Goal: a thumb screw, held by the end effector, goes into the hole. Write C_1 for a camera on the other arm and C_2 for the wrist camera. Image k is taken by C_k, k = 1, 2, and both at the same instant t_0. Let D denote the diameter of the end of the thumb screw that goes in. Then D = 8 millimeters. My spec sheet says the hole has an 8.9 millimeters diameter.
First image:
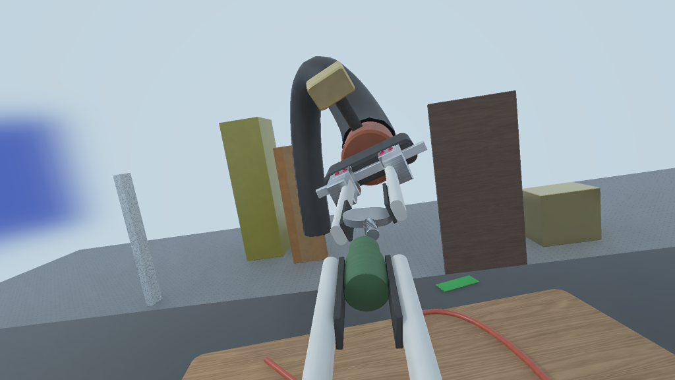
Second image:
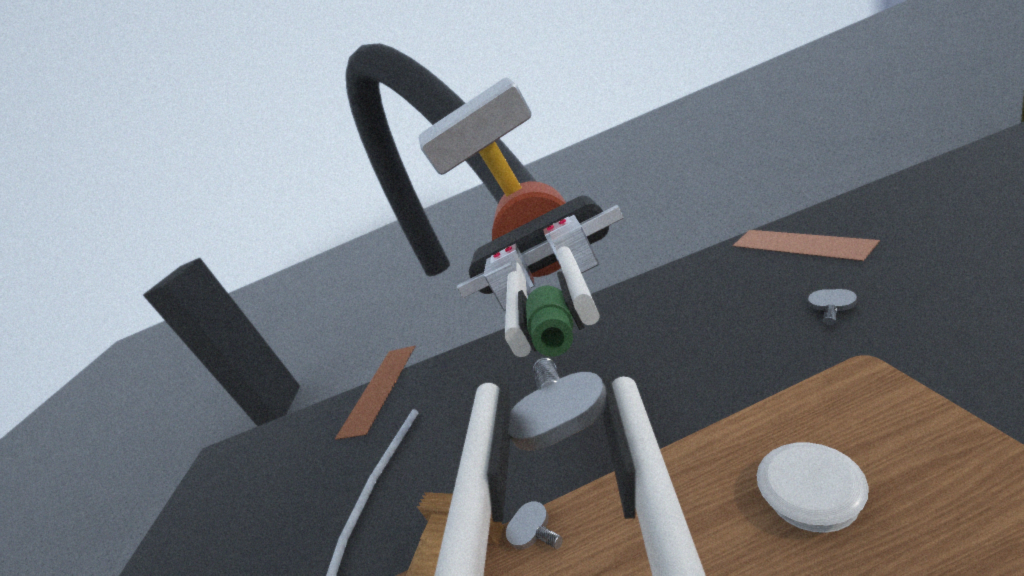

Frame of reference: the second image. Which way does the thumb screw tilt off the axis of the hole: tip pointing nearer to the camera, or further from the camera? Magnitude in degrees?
0°

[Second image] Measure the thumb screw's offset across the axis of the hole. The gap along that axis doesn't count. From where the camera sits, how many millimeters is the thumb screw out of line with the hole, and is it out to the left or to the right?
5 mm, to the left

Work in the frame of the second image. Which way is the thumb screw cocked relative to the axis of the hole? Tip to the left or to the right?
left

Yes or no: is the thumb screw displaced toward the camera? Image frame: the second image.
No
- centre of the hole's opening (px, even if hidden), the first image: [364, 249]
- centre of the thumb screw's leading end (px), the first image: [372, 235]
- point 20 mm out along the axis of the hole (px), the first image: [363, 232]
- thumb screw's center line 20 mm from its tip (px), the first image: [368, 221]
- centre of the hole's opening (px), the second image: [552, 338]
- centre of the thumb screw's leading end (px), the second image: [544, 367]
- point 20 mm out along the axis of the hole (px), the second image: [557, 362]
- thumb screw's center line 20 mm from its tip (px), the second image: [553, 398]
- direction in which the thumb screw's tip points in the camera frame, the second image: [-0.07, -0.30, 0.95]
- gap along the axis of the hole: 18 mm
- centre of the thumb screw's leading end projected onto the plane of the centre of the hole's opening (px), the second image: [541, 345]
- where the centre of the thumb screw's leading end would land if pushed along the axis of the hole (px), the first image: [374, 250]

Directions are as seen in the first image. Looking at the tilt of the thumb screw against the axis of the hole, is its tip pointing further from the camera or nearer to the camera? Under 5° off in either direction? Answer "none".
none

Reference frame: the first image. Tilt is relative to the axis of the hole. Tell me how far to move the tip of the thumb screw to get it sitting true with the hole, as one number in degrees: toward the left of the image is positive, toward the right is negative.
4°

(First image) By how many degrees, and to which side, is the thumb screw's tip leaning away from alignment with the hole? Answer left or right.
4 degrees, right
